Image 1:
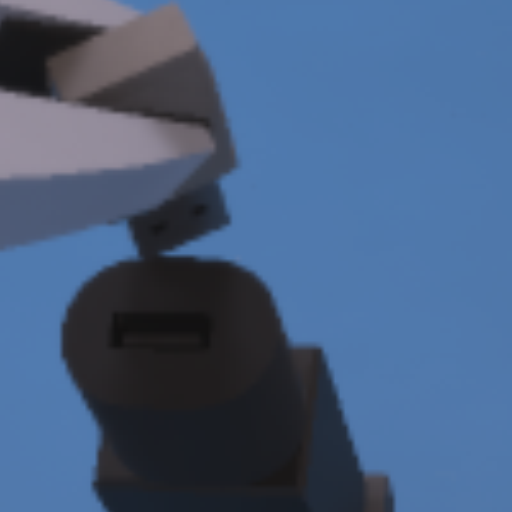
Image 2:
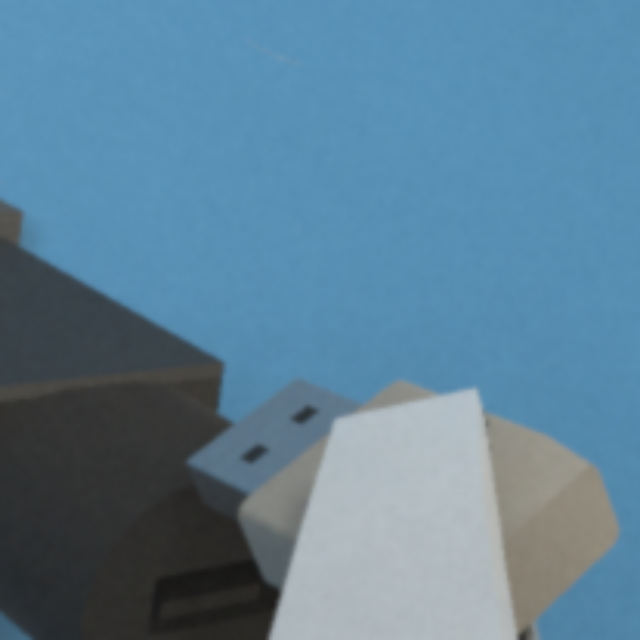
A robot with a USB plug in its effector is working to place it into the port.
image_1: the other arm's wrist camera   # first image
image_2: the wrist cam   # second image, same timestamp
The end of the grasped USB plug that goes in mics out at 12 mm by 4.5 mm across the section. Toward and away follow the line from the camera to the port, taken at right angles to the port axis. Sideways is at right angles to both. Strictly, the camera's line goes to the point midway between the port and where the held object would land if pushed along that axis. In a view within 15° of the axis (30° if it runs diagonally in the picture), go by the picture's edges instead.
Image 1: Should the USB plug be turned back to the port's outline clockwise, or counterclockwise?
clockwise
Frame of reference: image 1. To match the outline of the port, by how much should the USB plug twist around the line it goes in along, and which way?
Clockwise, 30°.
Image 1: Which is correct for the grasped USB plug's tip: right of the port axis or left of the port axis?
Right
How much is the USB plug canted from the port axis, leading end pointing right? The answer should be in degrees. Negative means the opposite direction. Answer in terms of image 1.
-2
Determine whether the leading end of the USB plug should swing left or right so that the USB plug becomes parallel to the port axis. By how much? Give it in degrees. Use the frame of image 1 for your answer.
2° right
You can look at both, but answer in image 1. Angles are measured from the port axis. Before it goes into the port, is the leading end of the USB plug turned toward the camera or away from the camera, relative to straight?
toward
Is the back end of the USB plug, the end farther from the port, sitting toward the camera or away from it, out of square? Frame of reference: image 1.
Away from it
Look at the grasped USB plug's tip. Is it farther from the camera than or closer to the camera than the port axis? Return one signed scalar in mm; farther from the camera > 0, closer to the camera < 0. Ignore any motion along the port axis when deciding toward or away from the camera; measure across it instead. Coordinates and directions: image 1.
+11.4
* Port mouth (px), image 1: (160, 330)
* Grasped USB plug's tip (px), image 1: (180, 230)
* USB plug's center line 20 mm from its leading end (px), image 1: (149, 137)
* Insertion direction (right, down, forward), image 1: [0.21, 0.38, 0.90]
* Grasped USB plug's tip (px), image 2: (250, 439)
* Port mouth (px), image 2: (217, 594)
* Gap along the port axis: 0.5 mm
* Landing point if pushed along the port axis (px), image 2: (247, 437)
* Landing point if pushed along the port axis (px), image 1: (181, 232)
